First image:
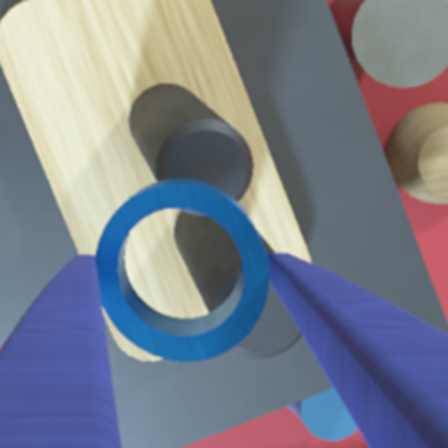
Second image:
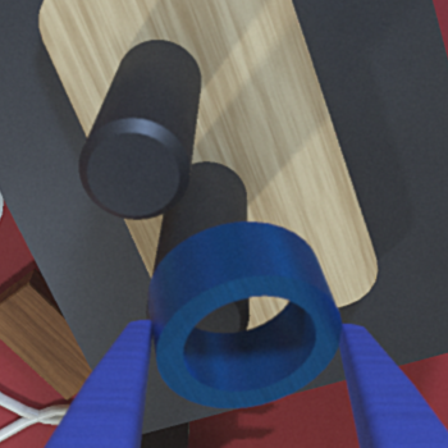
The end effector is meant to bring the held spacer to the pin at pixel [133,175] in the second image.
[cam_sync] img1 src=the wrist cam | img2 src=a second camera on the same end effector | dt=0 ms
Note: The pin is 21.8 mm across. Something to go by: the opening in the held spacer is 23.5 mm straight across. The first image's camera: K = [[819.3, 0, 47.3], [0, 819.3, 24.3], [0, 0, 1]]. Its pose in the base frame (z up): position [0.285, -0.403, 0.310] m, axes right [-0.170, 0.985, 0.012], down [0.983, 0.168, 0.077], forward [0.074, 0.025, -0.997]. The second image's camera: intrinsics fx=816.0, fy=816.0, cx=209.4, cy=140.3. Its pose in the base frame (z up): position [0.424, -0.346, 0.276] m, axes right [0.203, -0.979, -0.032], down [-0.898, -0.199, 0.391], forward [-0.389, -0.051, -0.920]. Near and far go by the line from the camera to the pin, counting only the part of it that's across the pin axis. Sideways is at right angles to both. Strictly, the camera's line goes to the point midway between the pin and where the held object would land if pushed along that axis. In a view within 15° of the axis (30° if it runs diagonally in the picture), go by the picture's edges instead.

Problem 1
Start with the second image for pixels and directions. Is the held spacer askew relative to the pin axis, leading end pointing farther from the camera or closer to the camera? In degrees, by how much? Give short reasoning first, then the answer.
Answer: Leading end at (234, 288)
10 mm back along its center line: (245, 328)
If it were straight, that would be at (234, 320)
The difference has a component of 7.8 px farther from the camera
At about 4.74 px/mm, that's 7.8 / 4.74 = 1.6 mm
Its tail end leans asin(1.6 / 10) = 9° that way, so its leading end points closer to the camera
=> Closer, 9 deg
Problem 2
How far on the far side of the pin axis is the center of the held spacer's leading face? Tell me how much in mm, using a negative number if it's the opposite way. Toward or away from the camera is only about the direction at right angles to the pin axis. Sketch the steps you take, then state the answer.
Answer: The second image: leading end at (234, 288), pin at (133, 175)
The first image: leading end at (182, 259), pin at (264, 315)
Let g be the gap along the axis, d the offset away from the second image's camera, and s the offset to the right in the second image
s ≈ 21.8 mm
In the second image it looks 15.5 mm out along the axis: 0.45 g + 0.88 d - 0.14 s = 15.5
In the first image it looks -17.1 mm out along the axis: 0.47 g - 0.7 d - 0.54 s = -17.1
Solving: g = 11.4 mm, d = 15.3 mm
=> 15.3
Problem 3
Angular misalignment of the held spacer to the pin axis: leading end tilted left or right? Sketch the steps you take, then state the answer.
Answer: Leading end at (234, 288)
10 mm back along its center line: (245, 328)
If it were straight, that would be at (234, 320)
The difference has a component of 12.3 px right
At about 5.67 px/mm, that's 12.3 / 5.67 = 2.2 mm
Its tail end leans asin(2.2 / 10) = 13° that way, so its leading end points left
=> Left
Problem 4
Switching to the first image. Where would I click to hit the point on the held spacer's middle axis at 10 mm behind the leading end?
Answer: (180, 267)
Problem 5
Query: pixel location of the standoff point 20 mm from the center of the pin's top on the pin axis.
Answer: (292, 359)
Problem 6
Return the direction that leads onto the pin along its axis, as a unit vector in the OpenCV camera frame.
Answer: [-0.01, -0.08, 1.00]
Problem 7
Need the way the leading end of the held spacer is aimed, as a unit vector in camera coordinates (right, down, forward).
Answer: [0.19, 0.11, 0.98]
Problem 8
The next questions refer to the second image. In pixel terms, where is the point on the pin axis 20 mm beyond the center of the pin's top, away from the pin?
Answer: (119, 225)
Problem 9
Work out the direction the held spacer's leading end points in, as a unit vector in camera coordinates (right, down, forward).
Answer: [-0.16, -0.55, 0.82]
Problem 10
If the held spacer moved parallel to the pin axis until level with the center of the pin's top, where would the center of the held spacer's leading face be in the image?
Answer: (235, 256)
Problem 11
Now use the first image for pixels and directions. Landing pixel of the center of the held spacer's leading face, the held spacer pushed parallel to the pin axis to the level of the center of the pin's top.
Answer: (173, 240)
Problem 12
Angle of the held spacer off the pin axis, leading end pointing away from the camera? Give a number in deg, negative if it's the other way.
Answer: 15
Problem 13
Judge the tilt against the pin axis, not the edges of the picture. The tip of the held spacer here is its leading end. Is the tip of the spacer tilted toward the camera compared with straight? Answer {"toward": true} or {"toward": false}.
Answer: {"toward": false}
